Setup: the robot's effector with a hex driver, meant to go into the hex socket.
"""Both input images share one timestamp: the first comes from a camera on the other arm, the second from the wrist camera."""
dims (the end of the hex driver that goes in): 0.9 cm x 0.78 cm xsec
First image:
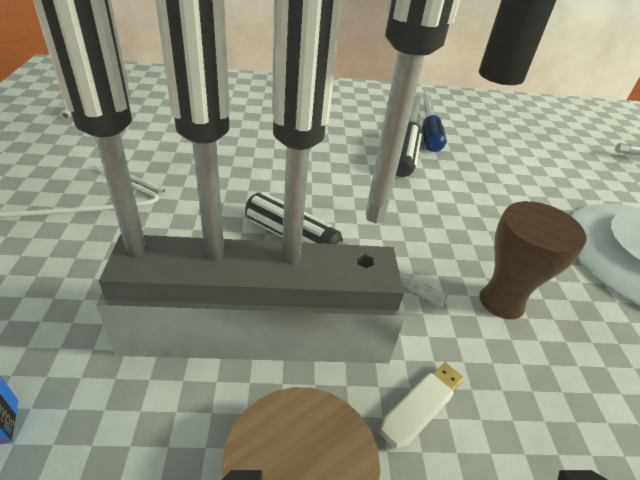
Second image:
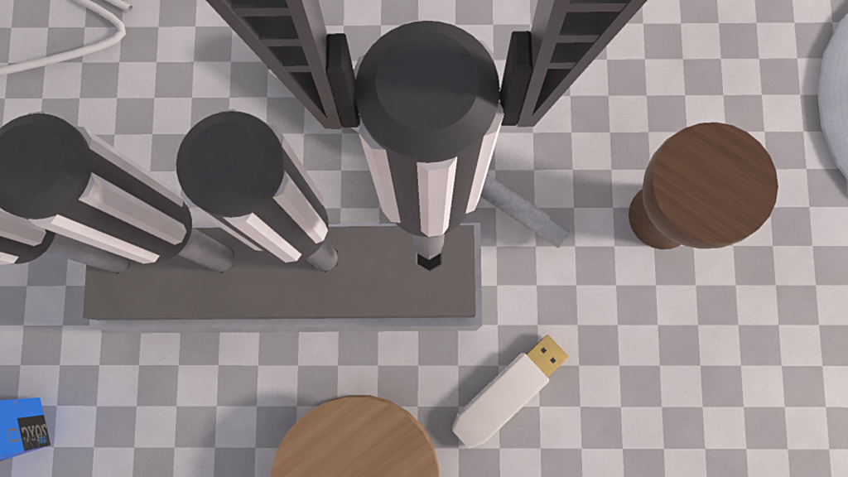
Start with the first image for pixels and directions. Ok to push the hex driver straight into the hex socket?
Yes. It's lined up and straight, so push it straight in.

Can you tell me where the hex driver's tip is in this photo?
x=374, y=218

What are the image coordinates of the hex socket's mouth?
x=365, y=260

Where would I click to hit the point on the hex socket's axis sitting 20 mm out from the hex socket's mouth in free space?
x=372, y=229

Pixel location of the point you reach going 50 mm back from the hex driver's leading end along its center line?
x=398, y=113

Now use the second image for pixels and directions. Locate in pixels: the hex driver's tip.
x=428, y=245

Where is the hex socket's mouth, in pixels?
x=428, y=257

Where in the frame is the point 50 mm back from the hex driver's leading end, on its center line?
x=428, y=215

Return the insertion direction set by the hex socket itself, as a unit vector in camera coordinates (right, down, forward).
[0.02, 0.16, 0.99]

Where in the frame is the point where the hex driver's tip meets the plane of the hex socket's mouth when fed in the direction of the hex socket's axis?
x=429, y=257

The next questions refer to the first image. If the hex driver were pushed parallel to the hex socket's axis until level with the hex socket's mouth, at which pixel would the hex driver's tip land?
x=365, y=260
